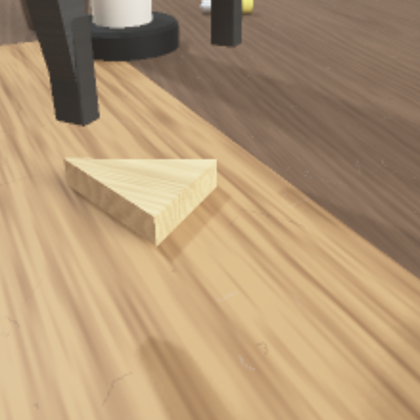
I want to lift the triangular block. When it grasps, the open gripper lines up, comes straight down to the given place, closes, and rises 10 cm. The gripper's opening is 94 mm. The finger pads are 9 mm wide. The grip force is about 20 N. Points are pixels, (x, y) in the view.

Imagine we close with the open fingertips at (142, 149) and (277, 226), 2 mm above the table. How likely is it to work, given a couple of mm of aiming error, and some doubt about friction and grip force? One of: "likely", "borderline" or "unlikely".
borderline
